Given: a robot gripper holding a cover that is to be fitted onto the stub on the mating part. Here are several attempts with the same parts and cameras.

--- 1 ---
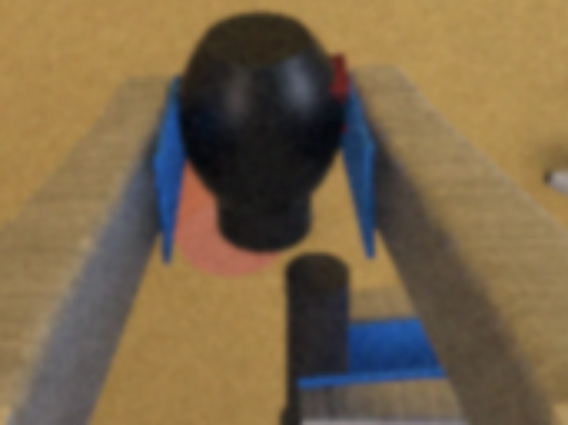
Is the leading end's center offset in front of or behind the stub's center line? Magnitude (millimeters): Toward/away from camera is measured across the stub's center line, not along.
6.5 mm behind
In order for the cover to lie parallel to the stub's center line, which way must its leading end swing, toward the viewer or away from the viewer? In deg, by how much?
3 degrees toward

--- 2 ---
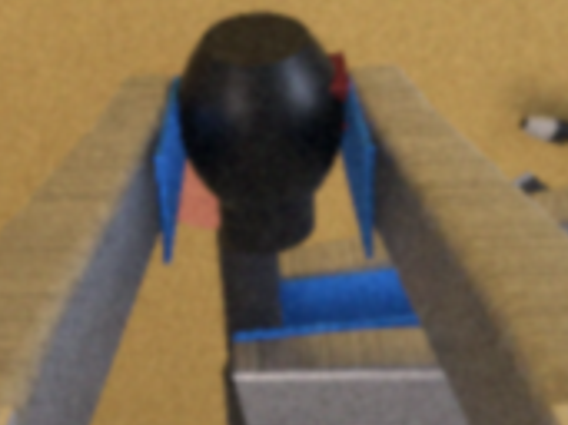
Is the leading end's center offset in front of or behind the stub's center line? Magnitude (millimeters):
2.3 mm in front
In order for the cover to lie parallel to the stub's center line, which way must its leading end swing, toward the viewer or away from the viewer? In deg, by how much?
0 degrees

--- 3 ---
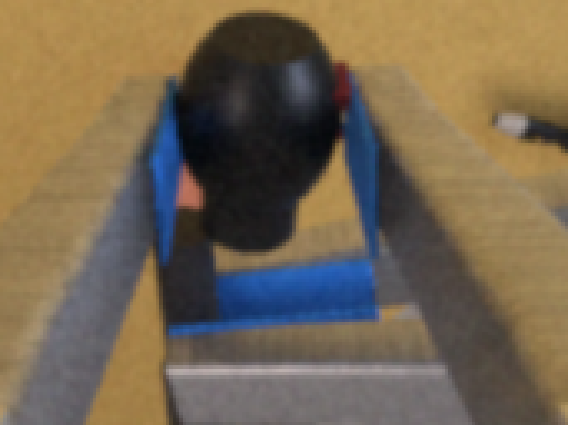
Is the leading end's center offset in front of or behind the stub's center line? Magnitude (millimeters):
1.5 mm in front
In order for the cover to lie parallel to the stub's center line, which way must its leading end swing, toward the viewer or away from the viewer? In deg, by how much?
0 degrees
